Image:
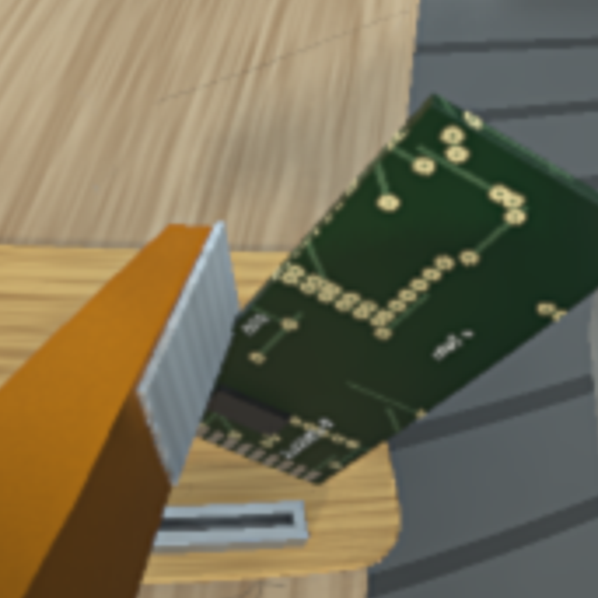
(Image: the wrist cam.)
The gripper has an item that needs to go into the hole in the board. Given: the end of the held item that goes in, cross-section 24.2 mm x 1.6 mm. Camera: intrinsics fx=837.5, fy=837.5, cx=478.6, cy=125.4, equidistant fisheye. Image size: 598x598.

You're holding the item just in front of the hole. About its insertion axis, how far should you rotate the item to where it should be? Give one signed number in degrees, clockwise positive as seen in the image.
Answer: -18.9°
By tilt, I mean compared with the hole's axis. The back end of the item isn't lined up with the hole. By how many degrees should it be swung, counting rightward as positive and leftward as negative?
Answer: -17.2°
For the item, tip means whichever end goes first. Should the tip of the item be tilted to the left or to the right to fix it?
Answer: The tip should be tilted to the right.
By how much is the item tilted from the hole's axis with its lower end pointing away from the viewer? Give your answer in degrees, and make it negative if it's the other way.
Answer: -5.6
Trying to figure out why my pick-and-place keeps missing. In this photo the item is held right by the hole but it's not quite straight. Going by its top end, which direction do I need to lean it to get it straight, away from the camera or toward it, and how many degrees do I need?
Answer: Toward the camera, 5.6°
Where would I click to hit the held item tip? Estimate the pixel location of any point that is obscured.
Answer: [238, 449]
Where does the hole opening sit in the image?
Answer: [221, 522]
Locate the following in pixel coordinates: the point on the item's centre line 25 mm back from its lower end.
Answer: [327, 373]
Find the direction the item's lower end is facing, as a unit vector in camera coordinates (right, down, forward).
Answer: [-0.59, 0.61, 0.52]
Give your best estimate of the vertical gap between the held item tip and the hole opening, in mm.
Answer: 36.7
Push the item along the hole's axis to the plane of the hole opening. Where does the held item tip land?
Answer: [221, 522]
